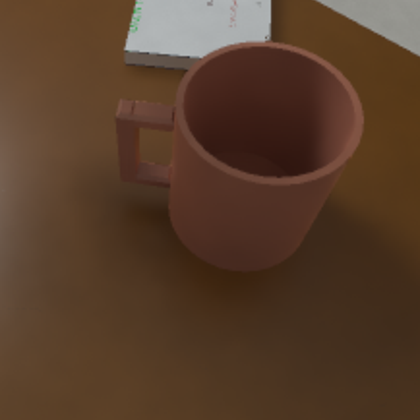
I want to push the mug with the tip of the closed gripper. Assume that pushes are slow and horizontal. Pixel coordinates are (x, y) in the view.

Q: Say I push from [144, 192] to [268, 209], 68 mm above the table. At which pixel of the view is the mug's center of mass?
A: [237, 169]

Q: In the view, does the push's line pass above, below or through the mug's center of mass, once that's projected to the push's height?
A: Below it

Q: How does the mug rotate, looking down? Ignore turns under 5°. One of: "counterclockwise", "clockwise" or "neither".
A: counterclockwise
